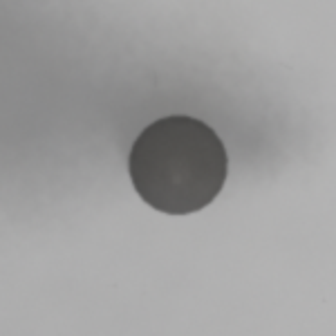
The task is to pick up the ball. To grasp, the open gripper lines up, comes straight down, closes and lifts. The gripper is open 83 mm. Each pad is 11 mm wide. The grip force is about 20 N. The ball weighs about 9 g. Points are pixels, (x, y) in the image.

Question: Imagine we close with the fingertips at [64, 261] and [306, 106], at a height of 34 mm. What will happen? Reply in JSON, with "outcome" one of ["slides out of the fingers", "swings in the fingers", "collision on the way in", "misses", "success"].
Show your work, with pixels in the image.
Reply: Way in: clear.
Between the pads: nothing. They close 4 mm short of it.
Answer: {"outcome": "misses"}
